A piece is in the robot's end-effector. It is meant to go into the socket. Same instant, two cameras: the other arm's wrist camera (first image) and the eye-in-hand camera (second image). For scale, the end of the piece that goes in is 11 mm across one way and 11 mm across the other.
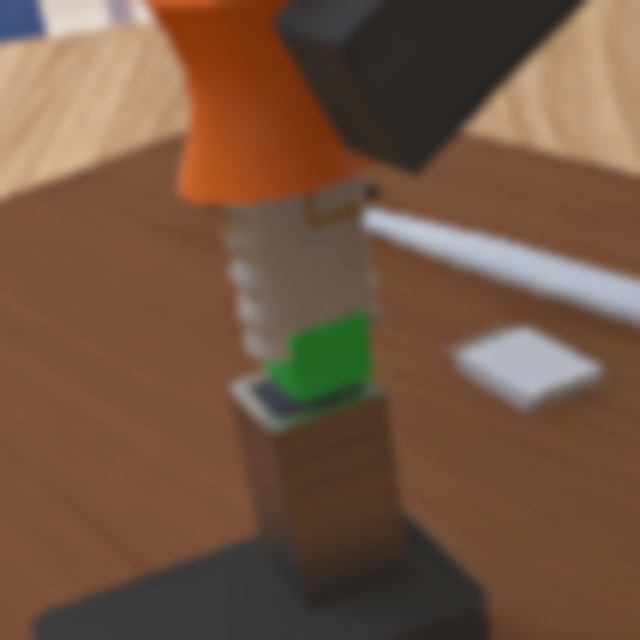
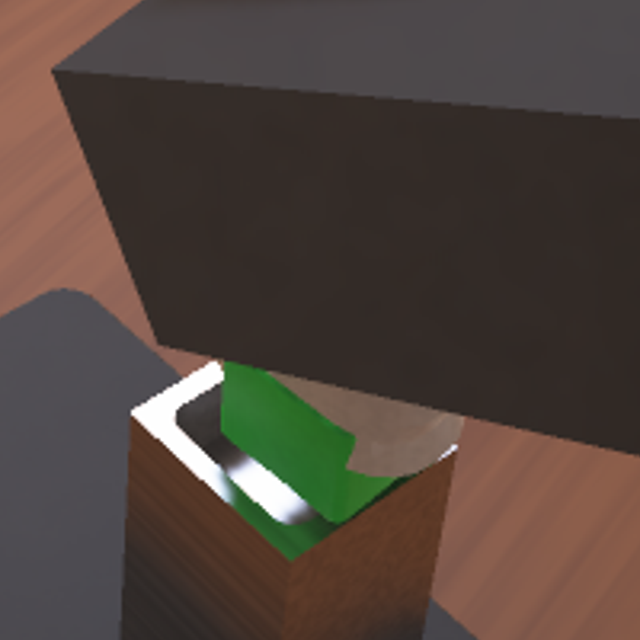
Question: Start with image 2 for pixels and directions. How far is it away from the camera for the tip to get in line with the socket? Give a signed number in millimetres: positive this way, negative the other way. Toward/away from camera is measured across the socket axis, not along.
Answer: 0.8
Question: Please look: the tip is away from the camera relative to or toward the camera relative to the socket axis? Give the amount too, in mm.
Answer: toward, 0.8 mm
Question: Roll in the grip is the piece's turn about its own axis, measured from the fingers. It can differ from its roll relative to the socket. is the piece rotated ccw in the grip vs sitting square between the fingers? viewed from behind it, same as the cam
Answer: no
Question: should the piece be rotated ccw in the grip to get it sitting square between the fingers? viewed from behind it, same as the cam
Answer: yes
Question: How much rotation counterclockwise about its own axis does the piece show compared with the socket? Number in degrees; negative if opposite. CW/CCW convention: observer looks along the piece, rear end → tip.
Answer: 3
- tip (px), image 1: (319, 374)
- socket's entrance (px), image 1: (305, 388)
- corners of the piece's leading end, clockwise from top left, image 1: (265, 372), (336, 347), (373, 376), (300, 403)
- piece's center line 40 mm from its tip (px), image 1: (269, 46)
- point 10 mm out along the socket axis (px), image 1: (292, 315)
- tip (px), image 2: (329, 437)
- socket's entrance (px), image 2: (291, 429)
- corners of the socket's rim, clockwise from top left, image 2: (163, 415), (292, 336), (423, 443), (291, 533)
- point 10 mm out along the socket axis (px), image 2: (303, 328)
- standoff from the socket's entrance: 0.8 mm
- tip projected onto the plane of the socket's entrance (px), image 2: (328, 445)
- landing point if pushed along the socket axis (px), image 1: (319, 380)
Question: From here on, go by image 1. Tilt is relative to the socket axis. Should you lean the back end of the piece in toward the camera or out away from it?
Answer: away
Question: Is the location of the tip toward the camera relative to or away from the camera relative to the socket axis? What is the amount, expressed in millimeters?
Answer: away, 1.8 mm
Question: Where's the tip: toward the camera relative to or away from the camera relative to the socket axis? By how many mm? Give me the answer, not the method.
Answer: away, 1.8 mm
